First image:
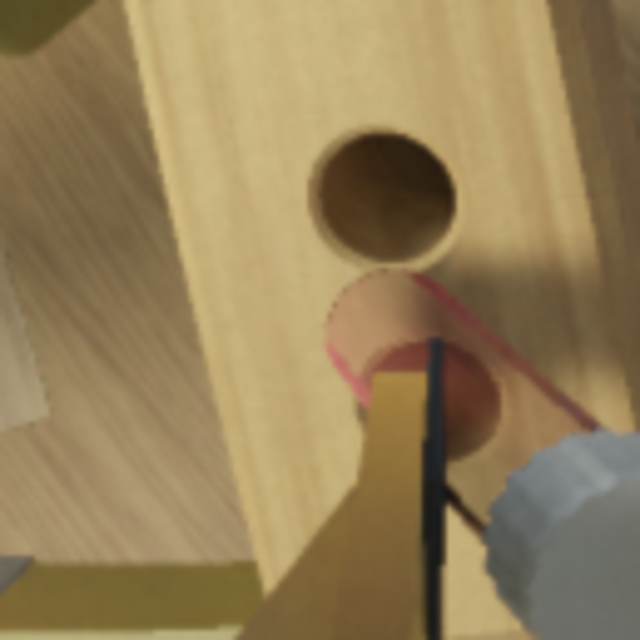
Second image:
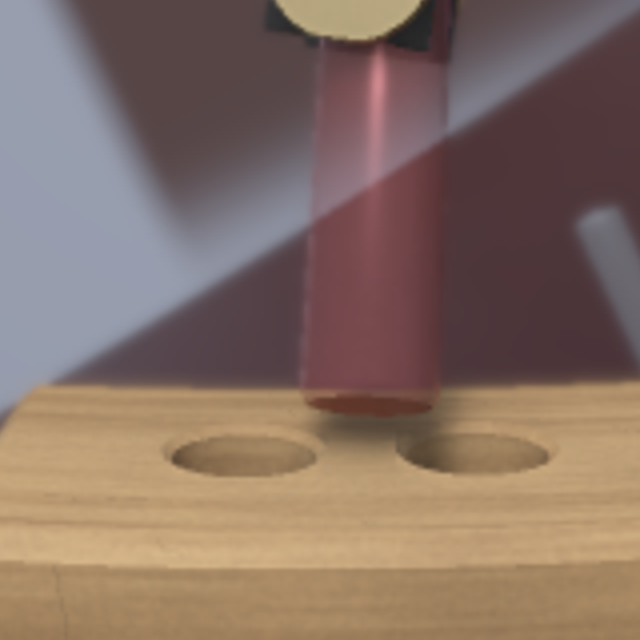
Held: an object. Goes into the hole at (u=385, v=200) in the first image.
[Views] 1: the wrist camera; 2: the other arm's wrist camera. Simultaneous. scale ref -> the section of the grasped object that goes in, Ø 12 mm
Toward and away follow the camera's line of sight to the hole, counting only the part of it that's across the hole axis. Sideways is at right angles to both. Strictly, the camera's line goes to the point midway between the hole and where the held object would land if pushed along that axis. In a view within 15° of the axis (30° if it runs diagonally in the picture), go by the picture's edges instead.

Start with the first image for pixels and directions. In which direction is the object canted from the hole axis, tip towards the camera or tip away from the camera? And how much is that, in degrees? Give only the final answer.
17° away

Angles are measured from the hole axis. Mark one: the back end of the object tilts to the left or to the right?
right

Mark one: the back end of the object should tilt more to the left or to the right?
left

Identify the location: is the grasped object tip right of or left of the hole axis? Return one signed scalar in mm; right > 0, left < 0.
6.6

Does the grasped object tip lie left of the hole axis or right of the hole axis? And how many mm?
6.6 mm right

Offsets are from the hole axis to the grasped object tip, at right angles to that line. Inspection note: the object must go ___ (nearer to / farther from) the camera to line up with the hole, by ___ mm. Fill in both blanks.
Nearer to, 8.5 mm

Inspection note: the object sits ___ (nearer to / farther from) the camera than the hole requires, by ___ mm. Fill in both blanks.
Farther from, 8.5 mm

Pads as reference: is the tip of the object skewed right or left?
Left
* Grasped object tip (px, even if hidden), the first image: [388, 328]
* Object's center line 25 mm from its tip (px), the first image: [479, 421]
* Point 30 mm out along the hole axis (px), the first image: [301, 307]
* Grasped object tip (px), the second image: [369, 406]
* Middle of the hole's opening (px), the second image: [243, 449]
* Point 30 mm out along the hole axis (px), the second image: [241, 112]
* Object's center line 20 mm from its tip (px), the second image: [378, 188]
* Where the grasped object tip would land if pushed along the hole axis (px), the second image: [368, 453]
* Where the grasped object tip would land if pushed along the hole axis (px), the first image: [398, 313]

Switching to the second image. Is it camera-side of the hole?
Yes.

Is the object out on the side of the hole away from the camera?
No
